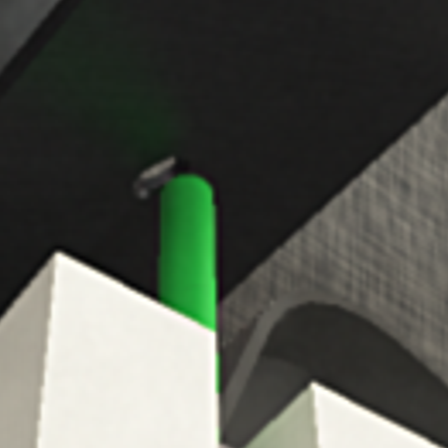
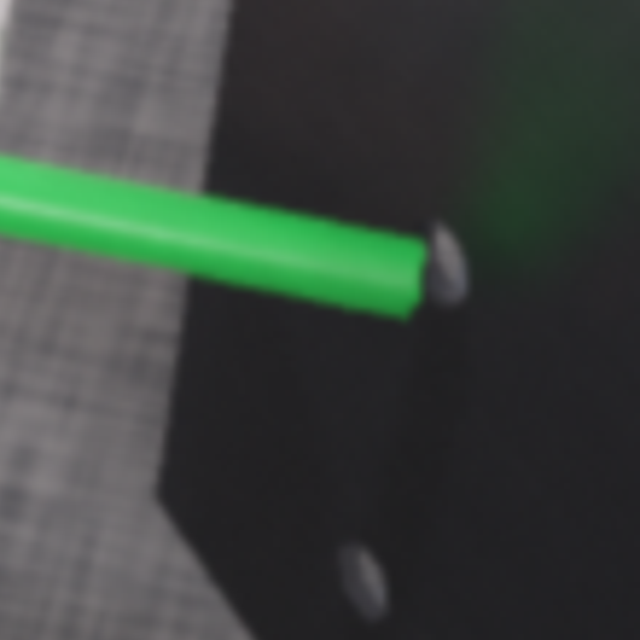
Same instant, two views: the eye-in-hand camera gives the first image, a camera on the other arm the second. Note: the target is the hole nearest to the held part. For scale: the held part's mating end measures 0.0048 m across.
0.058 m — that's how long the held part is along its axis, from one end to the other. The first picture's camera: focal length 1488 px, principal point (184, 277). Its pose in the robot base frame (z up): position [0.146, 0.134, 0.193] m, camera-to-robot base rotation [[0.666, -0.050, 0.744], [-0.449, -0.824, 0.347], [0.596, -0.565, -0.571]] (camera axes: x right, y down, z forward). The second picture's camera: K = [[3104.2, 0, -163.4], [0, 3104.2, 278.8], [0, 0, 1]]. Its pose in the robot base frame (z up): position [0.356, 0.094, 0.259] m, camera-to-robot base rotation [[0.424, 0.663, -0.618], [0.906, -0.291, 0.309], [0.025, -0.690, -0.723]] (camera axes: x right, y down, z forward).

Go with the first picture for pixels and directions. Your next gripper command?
Tilt the held part's back end 18° right and 33° away from the camera, pivoting on its tip. Shift the held part 1 mm left and 1 mm toward the camera. Then push it straight in.
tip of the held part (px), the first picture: (186, 194)
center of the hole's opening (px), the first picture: (161, 177)
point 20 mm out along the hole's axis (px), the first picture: (261, 357)
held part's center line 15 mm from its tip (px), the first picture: (187, 302)
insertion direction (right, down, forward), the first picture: [-0.45, -0.82, 0.35]
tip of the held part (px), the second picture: (416, 280)
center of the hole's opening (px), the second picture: (437, 263)
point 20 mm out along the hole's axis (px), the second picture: (164, 357)
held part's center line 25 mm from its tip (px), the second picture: (28, 201)
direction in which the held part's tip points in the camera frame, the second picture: [0.98, 0.20, -0.08]
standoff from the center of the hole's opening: 3 mm
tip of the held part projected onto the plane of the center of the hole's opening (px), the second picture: (450, 268)
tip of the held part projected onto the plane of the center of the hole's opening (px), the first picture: (174, 172)
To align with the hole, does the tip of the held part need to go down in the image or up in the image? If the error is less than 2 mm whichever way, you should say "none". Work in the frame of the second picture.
none
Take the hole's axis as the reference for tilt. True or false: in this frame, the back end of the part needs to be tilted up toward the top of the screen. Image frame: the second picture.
False
